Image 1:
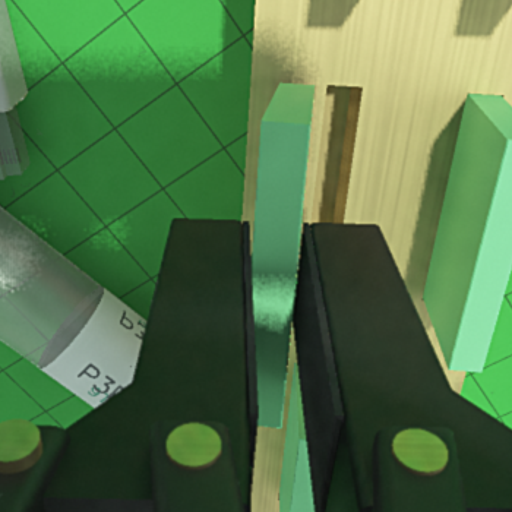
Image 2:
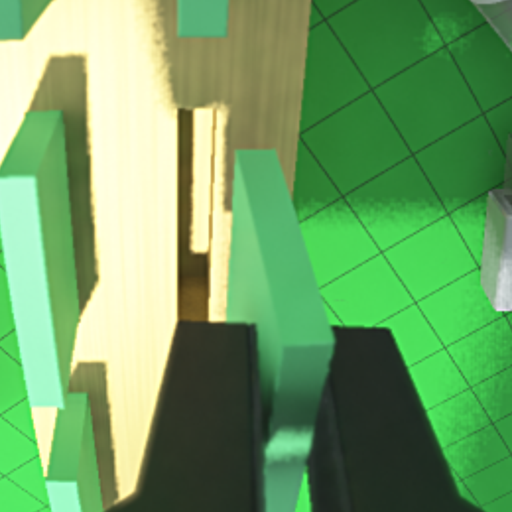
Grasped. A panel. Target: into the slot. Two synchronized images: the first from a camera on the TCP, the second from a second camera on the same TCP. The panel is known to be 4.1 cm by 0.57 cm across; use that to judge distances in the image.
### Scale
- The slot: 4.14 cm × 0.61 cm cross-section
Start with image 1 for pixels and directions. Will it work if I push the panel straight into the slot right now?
Not yet. Swing the panel's back end 2.9 degrees right and 8.9 degrees away from the camera, pivoting on its leading end. Shift the panel 7.8 mm right and 3.2 mm away from the camera. Then slide it straight in.
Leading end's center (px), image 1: [287, 204]
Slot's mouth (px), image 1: [330, 197]
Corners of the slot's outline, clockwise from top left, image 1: [326, 84], [363, 86], [333, 294], [302, 292]
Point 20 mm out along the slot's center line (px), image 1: [339, 248]
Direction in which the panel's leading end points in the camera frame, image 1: [0.13, -0.37, 0.92]
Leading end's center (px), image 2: [246, 256]
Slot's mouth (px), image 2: [194, 224]
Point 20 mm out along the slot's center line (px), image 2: [195, 292]
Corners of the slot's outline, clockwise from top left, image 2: [176, 108], [216, 109], [209, 322], [175, 322]
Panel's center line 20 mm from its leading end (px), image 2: [265, 348]
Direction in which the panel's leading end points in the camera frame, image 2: [-0.12, -0.76, 0.63]
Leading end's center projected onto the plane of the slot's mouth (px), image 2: [243, 232]
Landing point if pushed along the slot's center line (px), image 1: [286, 187]

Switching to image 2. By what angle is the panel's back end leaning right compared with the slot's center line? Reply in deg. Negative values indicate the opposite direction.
3.8

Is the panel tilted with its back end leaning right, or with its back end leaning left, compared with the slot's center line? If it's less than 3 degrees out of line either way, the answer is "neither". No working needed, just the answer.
Right
